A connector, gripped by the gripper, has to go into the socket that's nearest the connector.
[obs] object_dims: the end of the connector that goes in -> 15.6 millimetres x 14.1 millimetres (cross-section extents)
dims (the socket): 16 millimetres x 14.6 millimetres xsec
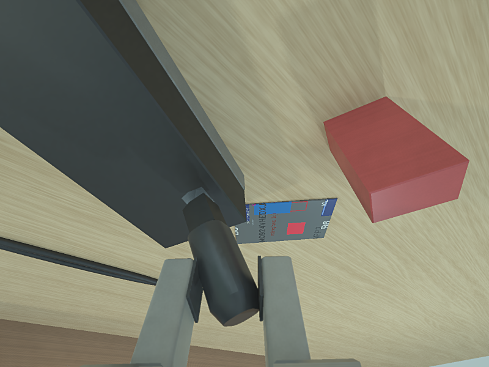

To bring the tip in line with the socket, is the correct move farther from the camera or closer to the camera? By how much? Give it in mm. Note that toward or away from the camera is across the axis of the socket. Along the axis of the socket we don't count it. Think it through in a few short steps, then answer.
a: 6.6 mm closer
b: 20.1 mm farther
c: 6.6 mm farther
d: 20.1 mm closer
Tip at [199, 206], socket at [198, 200]
Gap along the axis ≈ 10.3 mm
Pushed straight in, it lands at [201, 192]
Its miss has a component of 8.2 px closer to the camera
Scale that way ≈ 1.25 px/mm
Offset = 8.2 / 1.25 = 6.6 mm
Final answer: c
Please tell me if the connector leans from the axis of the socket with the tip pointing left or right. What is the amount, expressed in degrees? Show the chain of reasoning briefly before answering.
Tip at [199, 206]
50 mm back along its center line: [237, 304]
If it were straight, that would be at [186, 313]
The difference has a component of 50.0 px right
At about 2.73 px/mm, that's 50.0 / 2.73 = 18.3 mm
Its back end leans asin(18.3 / 50) = 21° that way, so its tip points left
Final answer: Left, 21 deg
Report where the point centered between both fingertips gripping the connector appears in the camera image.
[229, 270]
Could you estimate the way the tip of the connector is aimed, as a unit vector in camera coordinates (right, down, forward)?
[-0.41, -0.68, 0.60]
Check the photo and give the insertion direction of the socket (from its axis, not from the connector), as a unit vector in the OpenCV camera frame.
[-0.07, -0.68, 0.73]
